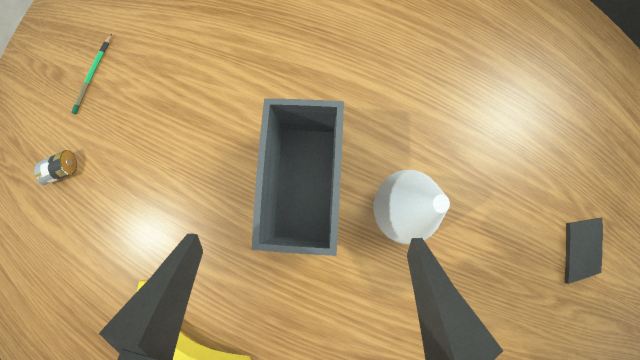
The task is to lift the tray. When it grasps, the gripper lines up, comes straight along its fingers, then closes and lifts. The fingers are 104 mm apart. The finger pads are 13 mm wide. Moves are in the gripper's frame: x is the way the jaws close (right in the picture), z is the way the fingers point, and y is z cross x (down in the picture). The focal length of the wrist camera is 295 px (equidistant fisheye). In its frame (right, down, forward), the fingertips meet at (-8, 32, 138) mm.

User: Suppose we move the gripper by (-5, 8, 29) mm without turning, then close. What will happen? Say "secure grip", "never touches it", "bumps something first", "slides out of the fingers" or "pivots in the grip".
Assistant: secure grip

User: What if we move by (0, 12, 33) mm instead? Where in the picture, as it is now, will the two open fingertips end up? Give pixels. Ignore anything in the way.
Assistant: (221, 218) and (394, 221)

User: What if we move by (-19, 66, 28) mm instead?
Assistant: (211, 276) and (355, 282)

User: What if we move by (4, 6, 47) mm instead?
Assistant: (232, 196) and (397, 198)

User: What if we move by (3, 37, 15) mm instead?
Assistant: (227, 267) and (397, 270)

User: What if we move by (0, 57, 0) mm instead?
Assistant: (224, 304) and (389, 308)

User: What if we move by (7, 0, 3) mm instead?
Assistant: (214, 238) and (421, 241)

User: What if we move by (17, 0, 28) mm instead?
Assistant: (243, 209) and (427, 210)

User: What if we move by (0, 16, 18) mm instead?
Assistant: (216, 239) and (397, 243)
